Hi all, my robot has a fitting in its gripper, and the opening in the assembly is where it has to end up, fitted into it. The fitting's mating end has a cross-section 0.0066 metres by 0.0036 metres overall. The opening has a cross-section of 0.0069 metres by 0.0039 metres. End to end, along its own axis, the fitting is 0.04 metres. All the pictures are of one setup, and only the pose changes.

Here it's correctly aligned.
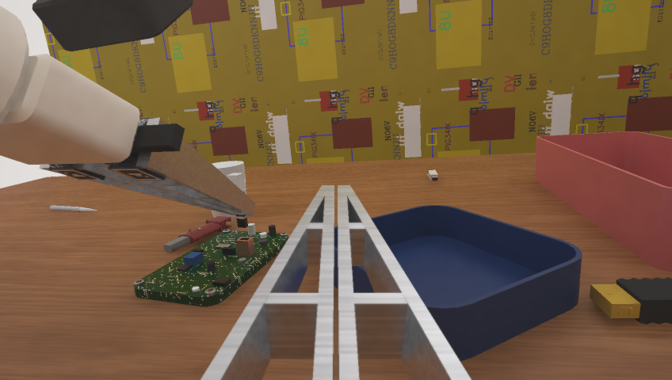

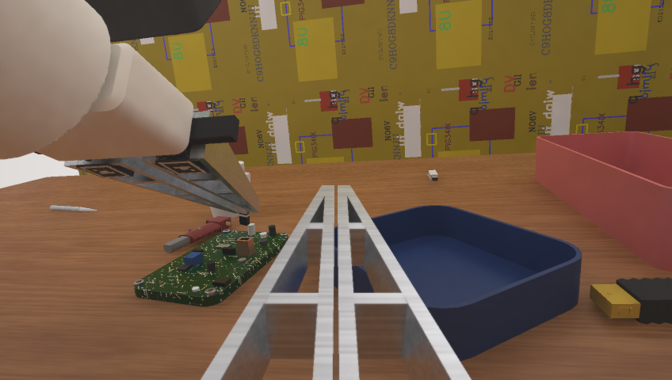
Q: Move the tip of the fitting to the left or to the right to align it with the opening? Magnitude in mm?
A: 2 mm left

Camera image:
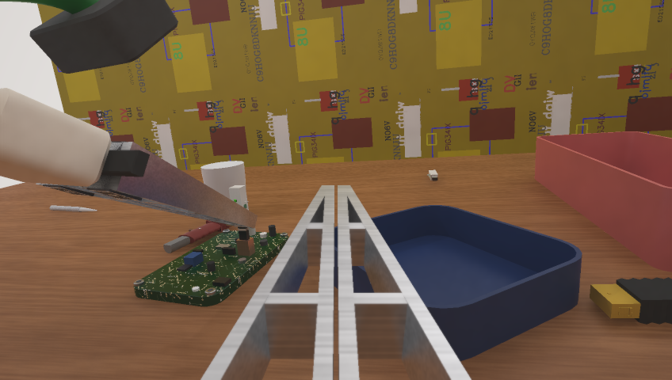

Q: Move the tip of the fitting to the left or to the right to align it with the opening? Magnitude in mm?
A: 0 mm
